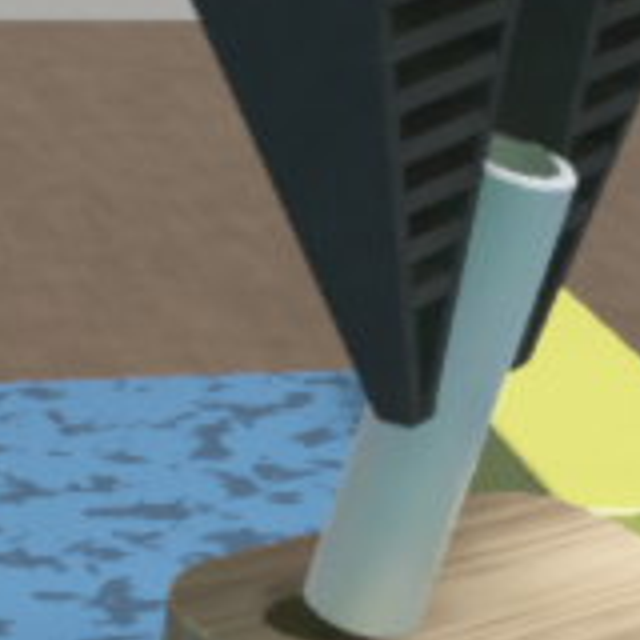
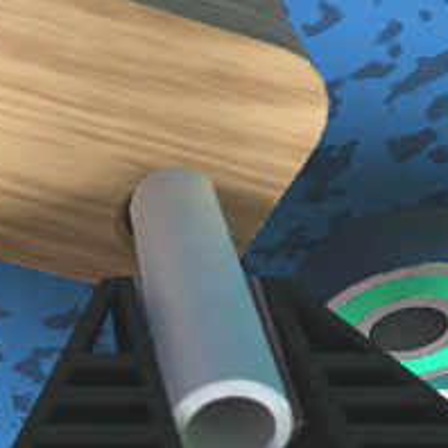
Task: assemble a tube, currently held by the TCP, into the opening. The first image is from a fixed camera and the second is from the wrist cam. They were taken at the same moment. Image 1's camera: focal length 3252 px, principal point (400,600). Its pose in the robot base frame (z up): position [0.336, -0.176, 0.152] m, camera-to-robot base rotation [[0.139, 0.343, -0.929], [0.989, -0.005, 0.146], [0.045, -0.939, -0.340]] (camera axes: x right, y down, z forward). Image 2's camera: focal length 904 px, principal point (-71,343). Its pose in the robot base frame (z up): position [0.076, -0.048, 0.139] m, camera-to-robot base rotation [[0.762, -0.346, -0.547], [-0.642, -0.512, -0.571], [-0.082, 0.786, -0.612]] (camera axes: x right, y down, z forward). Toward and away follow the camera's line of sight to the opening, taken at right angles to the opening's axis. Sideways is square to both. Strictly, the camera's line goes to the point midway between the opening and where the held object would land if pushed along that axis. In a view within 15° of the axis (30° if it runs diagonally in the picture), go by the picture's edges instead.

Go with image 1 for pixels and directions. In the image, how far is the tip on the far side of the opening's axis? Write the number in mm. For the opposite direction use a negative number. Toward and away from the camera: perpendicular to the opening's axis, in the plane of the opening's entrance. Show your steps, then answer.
Image 1: tip at (361,606), opening at (325,611)
Image 2: tip at (172,205), opening at (166,218)
Let g be the gap along the axis, d the offset away from image 1's camera, and s the offset to the right in image 1
s ≈ 3.4 mm
In image 1 it looks 1.1 mm out along the axis: 0.9 g + 0.44 d = 1.1
In image 2 it looks 1.3 mm across the axis (right is positive): -0.99 d - 0.15 s = 1.3
Solving: g = 2.1 mm, d = -1.8 mm
Answer: -1.8

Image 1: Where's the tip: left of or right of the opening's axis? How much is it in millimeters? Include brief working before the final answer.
Tip at (361,606), opening at (325,611)
Gap along the axis ≈ 2.1 mm
Pushed straight in, it lands at (358,625)
Its miss has a component of 34.9 px right
Scale that way ≈ 10.12 px/mm
Offset = 34.9 / 10.12 = 3.4 mm
Answer: 3.4 mm right

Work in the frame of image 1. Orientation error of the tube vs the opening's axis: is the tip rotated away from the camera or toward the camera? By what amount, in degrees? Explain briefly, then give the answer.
If it were straight, the tube would be seen about 64° from end-on
It's seen about 63° from end-on
Its back end leans 64 - 63 = 1° toward the camera, so its tip points away from the camera
Answer: 1° away

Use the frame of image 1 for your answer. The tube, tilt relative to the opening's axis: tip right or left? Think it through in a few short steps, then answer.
Tip at (361,606)
30 mm back along its center line: (454,337)
If it were straight, that would be at (405,323)
The difference has a component of 50.6 px right
At about 10.62 px/mm, that's 50.6 / 10.62 = 4.8 mm
Its back end leans asin(4.8 / 30) = 9° that way, so its tip points left
Answer: left
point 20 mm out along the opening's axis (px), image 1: (352,427)
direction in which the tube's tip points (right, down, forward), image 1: [-0.30, 0.84, 0.45]
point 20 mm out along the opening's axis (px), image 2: (188,310)
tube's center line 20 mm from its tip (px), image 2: (191,278)
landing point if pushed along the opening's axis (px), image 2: (170,196)
